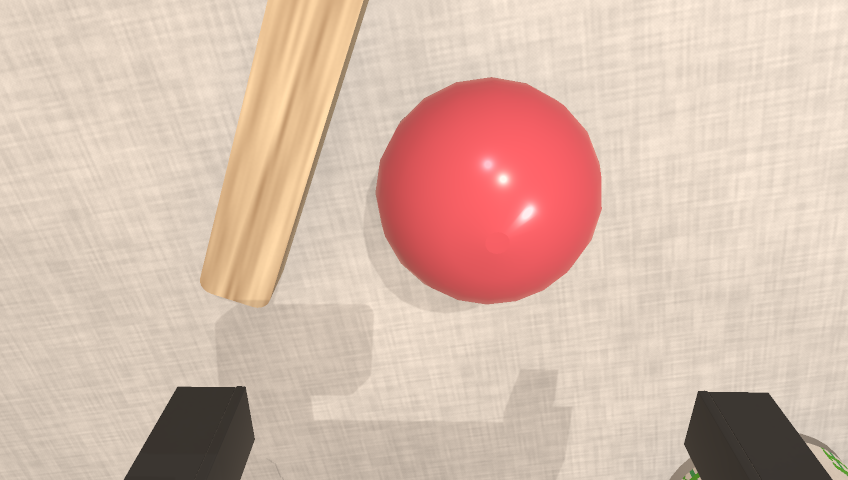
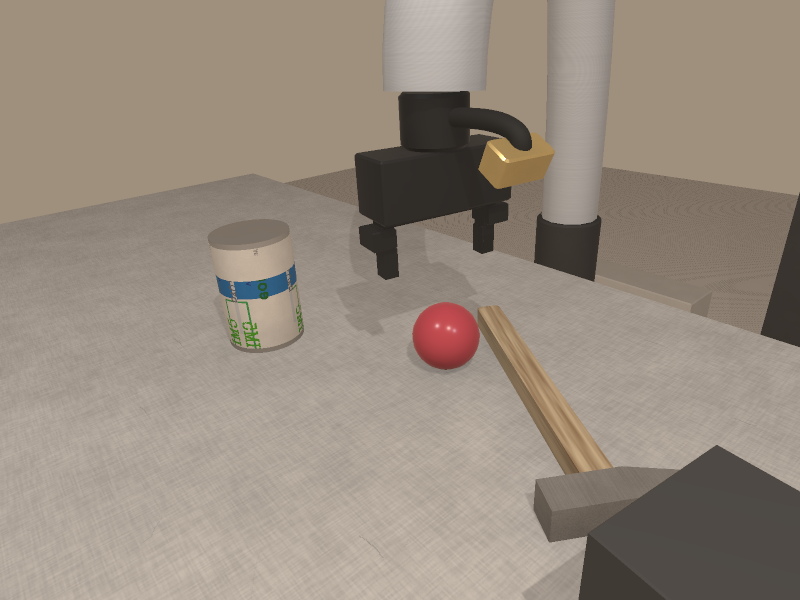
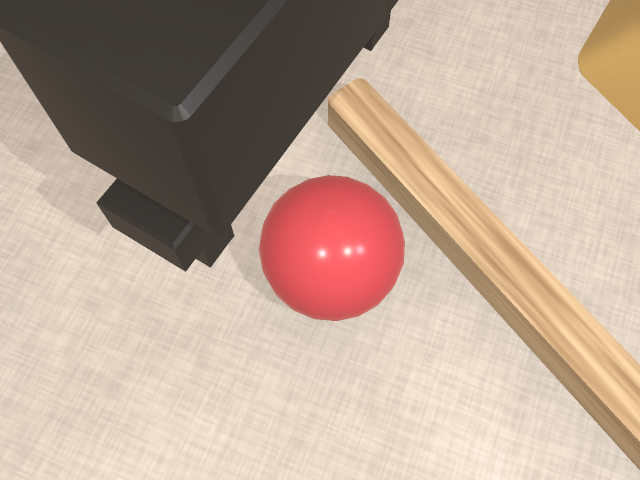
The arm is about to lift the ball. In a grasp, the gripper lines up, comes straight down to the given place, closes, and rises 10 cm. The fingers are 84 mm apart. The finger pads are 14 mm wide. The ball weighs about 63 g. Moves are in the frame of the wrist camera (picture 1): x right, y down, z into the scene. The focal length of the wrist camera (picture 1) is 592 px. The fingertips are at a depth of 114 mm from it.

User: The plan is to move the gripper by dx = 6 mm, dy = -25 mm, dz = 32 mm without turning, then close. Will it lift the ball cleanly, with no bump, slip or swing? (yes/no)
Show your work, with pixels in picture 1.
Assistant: Open fingertips: [312, 273] and [653, 276]
Their height above the table: 49 mm
Way in: clear.
The fingers overlap it by 9 mm from their tips.
They meet a corner or a slope.
That's too steep for friction to hold.
Answer: no

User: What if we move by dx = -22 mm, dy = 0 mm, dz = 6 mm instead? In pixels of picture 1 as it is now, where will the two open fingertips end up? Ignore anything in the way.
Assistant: [154, 403] and [568, 407]

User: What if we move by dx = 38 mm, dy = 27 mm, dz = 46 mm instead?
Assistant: [440, 462] and [753, 466]
